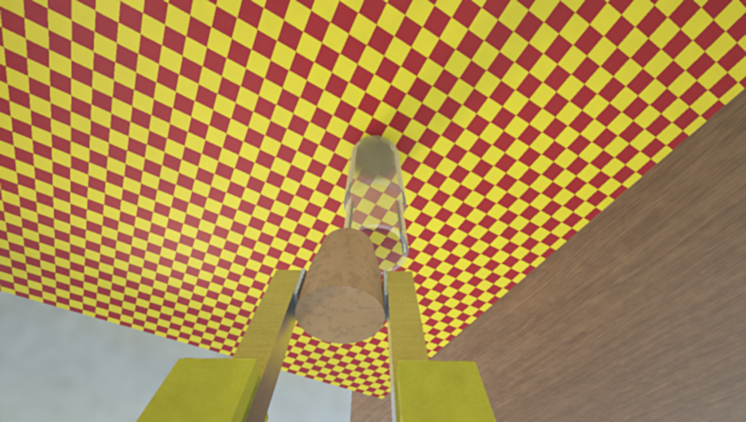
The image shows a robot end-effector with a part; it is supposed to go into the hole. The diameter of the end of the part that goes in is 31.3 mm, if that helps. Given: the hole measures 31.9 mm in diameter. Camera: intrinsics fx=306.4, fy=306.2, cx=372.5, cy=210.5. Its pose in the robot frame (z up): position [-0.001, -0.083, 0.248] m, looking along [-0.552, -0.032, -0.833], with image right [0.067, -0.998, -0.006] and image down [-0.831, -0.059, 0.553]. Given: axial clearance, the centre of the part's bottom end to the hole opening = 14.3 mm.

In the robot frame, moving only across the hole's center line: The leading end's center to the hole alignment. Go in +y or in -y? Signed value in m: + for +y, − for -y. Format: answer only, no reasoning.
-0.0137
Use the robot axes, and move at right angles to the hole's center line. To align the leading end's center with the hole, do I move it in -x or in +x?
-x
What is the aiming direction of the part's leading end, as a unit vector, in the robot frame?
[0.00, 0.00, -1.00]
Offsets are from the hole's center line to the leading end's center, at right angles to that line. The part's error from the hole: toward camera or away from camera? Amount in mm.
Toward camera, 13.6 mm.
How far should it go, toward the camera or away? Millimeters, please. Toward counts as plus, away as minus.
-13.6 mm
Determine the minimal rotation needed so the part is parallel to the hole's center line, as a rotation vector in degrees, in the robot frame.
[0, 0, 0]
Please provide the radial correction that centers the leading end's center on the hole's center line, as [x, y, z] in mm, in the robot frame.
[-13.5, -13.7, 0.0]
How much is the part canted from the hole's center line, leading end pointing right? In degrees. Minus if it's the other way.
0.0
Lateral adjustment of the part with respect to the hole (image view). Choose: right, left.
Right
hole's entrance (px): (374, 251)
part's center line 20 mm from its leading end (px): (344, 278)
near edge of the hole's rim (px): (376, 227)
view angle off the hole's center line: 41.0°
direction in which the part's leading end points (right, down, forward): [0.01, -0.55, 0.83]
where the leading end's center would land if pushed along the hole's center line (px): (350, 229)
